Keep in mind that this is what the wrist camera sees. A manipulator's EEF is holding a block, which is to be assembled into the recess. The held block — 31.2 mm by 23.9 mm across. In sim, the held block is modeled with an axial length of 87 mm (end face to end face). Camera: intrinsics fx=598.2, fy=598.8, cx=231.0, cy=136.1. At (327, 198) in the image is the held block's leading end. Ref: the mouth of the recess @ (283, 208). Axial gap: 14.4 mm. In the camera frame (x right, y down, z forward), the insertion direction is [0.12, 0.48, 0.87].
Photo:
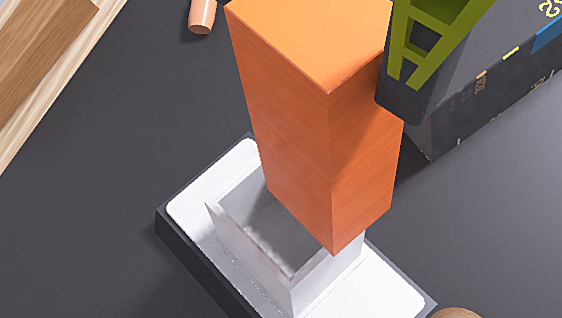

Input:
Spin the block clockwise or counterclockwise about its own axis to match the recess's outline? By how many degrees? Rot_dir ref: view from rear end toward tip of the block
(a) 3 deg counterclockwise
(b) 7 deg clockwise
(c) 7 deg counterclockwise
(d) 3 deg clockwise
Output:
a

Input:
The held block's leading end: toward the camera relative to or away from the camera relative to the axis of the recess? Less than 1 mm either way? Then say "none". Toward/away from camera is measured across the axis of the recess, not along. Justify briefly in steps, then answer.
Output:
Tip at (327, 198), recess at (283, 208)
Gap along the axis ≈ 14.4 mm
Pushed straight in, it lands at (326, 215)
Its miss has a component of 7.8 px toward the camera
Scale that way ≈ 2.73 px/mm
Offset = 7.8 / 2.73 = 2.9 mm
=> toward

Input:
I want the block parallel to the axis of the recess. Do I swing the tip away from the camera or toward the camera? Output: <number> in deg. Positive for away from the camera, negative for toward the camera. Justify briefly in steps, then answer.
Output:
If it were straight, the block would be seen about 23° from end-on
It's seen about 25° from end-on
Its rear end leans 25 - 23 = 2° away from the camera, so its tip points toward the camera
=> 2

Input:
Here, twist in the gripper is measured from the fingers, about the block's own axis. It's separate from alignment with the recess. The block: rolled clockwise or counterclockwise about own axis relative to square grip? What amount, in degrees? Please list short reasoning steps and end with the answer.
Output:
Across its tip, its midline runs from (299, 222) to (354, 175)
Square in the fingers, that would run from (303, 226) to (349, 172)
So it's rolled about 9° clockwise
=> 9 deg clockwise

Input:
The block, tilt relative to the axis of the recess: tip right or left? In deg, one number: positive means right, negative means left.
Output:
2

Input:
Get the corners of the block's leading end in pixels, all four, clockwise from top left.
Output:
(267, 189), (321, 145), (390, 208), (333, 257)

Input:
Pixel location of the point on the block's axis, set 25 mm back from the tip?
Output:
(325, 161)

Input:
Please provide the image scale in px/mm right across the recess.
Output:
2.9

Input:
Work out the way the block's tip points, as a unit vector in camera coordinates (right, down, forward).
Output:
[0.16, 0.51, 0.84]

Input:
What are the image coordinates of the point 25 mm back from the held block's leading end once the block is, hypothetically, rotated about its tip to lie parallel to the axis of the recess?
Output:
(328, 164)

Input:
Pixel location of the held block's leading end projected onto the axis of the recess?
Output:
(281, 192)

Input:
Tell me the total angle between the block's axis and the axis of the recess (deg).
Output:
3
